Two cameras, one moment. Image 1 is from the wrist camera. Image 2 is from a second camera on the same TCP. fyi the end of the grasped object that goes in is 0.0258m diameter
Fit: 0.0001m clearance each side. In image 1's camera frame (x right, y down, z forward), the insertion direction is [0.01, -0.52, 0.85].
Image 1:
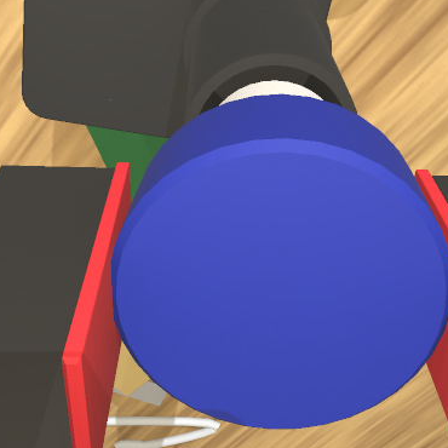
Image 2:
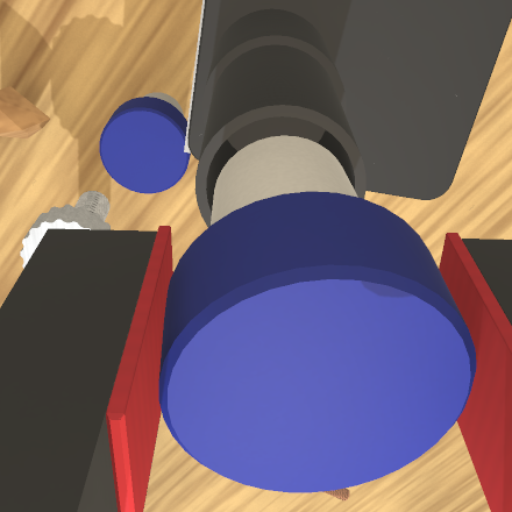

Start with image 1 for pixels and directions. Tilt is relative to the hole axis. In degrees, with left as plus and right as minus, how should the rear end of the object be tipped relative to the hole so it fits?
-3°
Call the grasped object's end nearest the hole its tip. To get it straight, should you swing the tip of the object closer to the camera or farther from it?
closer
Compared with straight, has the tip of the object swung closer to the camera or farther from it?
farther
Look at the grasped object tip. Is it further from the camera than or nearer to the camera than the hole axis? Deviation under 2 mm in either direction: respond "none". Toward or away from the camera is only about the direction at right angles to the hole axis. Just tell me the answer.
none
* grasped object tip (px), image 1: x=272, y=149
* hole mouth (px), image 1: x=270, y=139
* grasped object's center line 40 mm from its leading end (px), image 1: x=276, y=274
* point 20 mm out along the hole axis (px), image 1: x=280, y=197
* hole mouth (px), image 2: x=280, y=189
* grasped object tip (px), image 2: x=281, y=198
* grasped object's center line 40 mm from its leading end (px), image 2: x=311, y=362
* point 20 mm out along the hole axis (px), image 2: x=284, y=244
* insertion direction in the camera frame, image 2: [0.01, -0.52, 0.85]
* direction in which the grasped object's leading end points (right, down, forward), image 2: [-0.05, -0.59, 0.80]
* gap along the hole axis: 3.8 mm
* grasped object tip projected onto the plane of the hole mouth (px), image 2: x=280, y=189
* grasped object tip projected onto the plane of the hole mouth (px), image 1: x=270, y=139
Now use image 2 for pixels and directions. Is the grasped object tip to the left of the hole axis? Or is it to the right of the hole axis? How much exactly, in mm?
0.0 mm
